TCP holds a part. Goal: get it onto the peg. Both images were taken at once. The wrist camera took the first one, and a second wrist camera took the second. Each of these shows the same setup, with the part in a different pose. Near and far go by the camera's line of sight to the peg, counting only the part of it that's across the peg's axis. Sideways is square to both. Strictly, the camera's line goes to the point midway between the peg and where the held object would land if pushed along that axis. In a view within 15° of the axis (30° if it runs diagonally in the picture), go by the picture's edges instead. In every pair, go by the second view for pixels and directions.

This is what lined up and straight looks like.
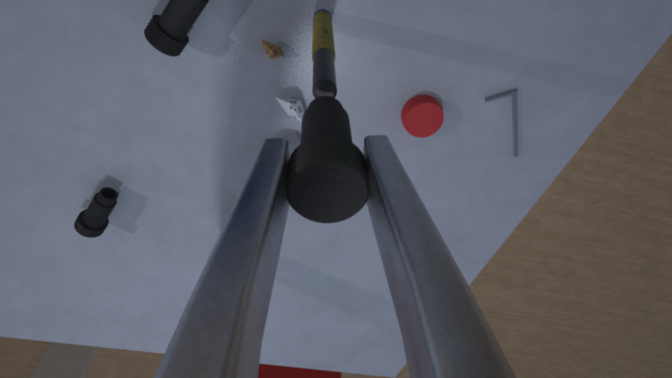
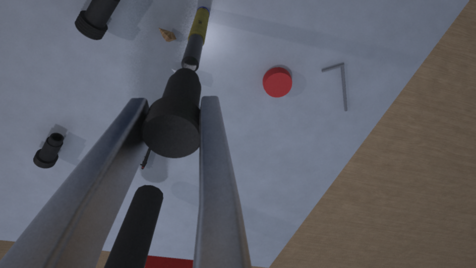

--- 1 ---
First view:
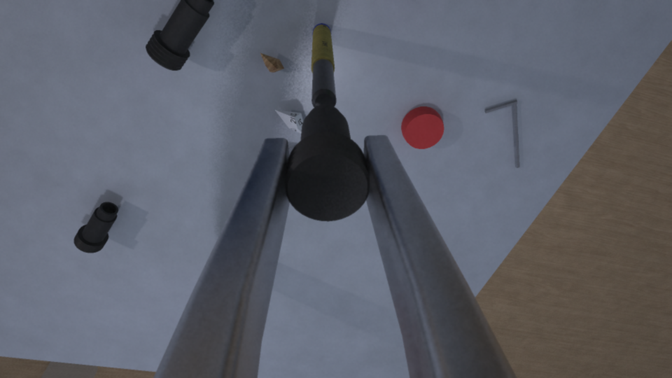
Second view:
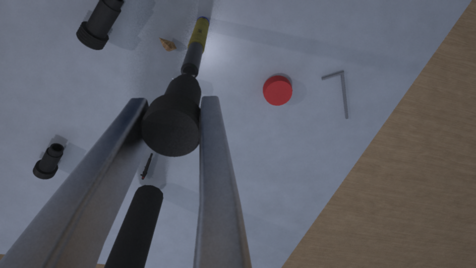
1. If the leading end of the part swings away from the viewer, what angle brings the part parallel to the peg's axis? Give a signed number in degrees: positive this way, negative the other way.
-3.7

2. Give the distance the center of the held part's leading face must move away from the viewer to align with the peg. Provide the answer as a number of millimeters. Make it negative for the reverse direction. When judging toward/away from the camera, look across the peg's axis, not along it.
-2

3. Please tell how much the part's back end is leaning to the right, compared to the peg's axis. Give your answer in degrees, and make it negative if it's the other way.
-1.2

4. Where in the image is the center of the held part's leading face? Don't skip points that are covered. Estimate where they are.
(186, 86)

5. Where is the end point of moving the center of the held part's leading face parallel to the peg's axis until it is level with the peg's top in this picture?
(189, 74)

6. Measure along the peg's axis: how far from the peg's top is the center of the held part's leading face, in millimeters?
22 mm

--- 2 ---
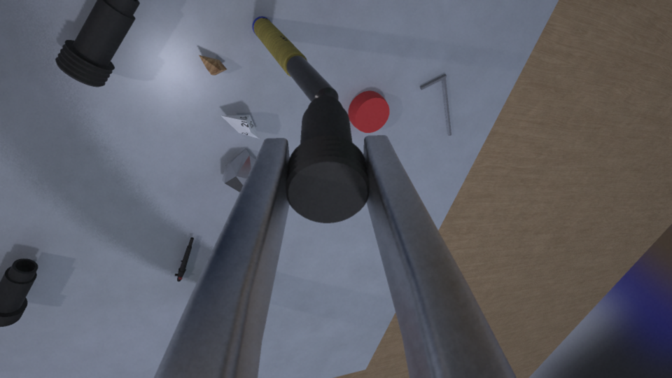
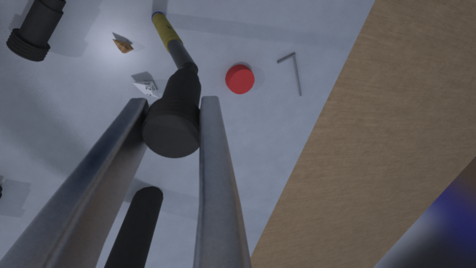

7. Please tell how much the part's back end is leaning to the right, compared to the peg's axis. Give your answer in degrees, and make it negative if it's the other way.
-18.4

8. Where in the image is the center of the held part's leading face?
(186, 79)

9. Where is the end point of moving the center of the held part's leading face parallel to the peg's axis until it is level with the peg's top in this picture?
(183, 73)

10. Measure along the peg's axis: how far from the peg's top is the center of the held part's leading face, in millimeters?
11 mm

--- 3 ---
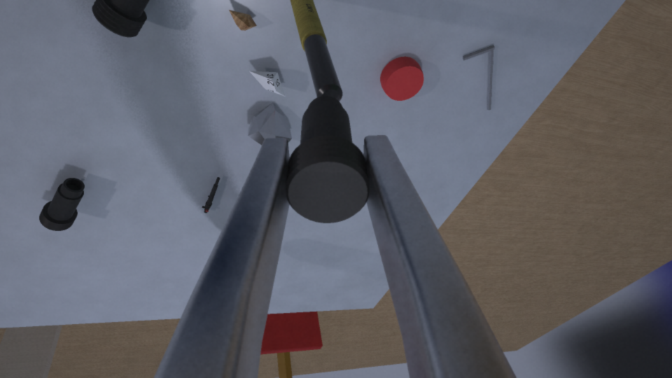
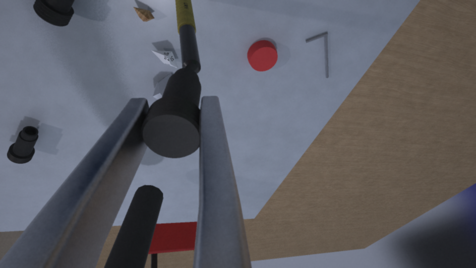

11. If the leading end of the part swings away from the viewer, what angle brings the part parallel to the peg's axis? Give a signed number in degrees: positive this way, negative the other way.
-10.7

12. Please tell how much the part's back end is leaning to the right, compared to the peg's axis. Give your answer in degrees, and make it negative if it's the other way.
-8.9

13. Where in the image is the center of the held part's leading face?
(186, 79)

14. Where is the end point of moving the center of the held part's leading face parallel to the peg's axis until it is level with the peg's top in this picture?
(185, 69)

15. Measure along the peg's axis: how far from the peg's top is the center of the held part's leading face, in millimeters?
13 mm

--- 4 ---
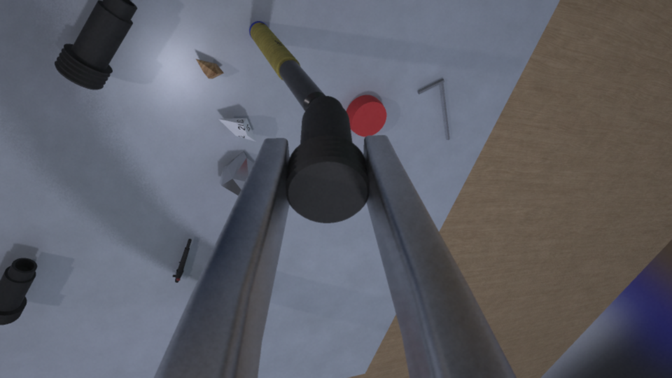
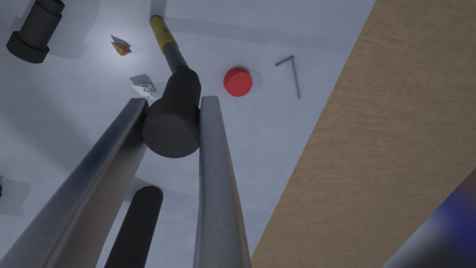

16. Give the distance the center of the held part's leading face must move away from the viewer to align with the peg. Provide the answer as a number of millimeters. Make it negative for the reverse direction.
2

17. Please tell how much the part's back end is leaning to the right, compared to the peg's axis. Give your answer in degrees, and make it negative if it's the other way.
-18.0

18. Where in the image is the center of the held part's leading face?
(186, 79)

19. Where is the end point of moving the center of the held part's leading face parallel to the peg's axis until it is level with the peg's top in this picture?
(182, 72)

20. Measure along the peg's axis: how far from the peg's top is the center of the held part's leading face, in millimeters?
14 mm
